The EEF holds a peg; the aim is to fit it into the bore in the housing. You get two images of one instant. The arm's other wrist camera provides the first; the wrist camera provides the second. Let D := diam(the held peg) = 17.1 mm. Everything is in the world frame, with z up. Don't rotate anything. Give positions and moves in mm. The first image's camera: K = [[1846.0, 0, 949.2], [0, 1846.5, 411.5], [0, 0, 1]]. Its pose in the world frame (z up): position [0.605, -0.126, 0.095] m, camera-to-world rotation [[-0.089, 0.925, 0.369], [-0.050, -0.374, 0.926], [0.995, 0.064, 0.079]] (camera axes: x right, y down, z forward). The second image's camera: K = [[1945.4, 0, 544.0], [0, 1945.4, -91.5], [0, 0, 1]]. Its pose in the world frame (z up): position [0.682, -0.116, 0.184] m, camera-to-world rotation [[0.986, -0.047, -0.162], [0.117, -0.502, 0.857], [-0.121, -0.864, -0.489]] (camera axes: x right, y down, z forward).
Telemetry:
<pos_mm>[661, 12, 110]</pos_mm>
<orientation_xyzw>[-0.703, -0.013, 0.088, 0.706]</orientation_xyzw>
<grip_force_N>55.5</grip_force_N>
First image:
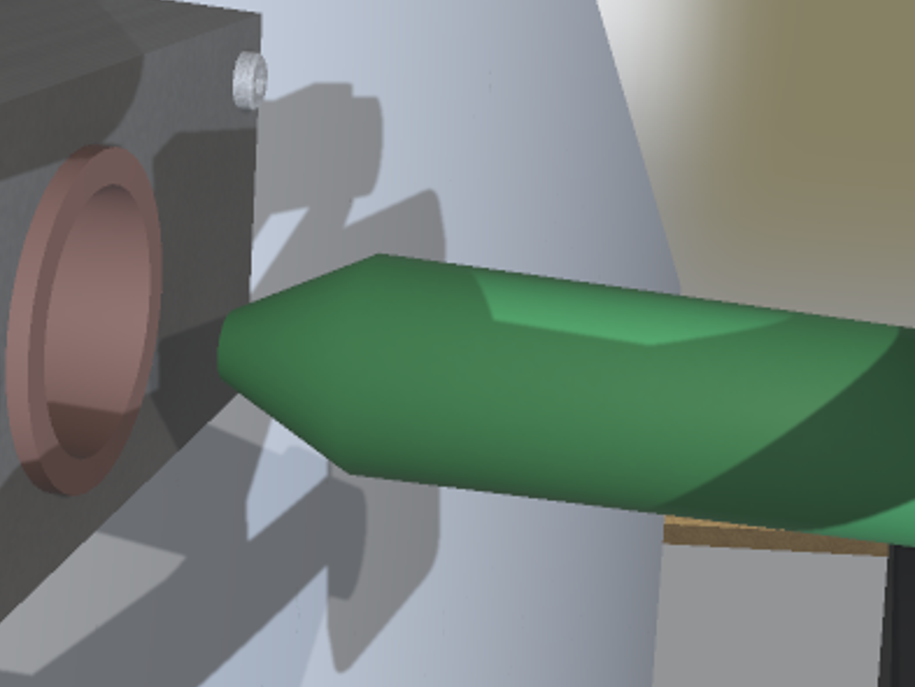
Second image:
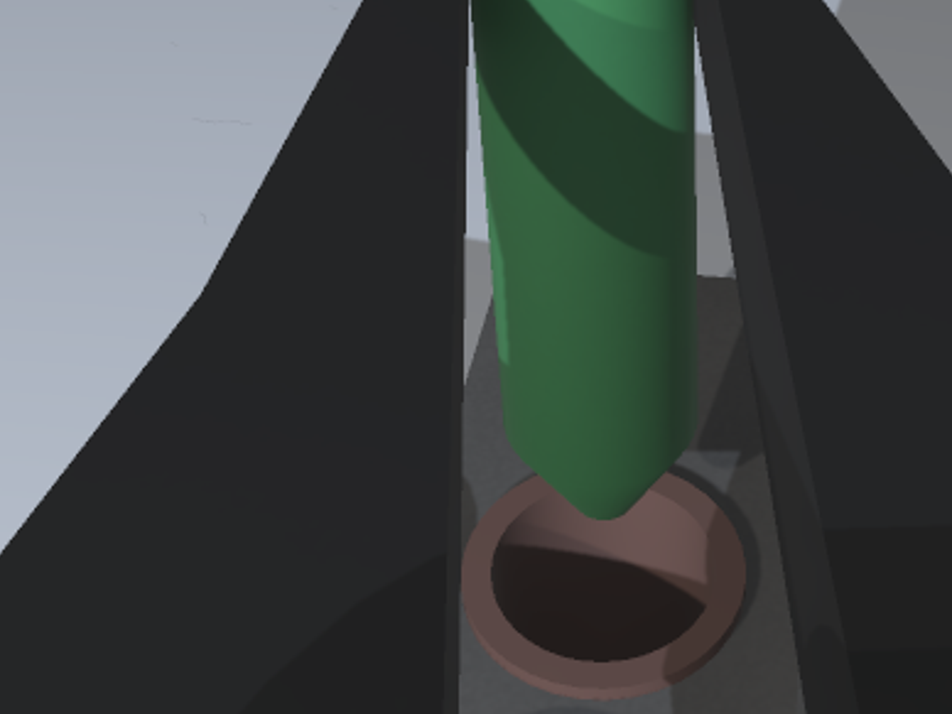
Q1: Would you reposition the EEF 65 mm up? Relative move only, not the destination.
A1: [0, 0, 65]
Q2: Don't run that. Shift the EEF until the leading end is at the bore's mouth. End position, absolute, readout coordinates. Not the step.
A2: [660, 12, 101]
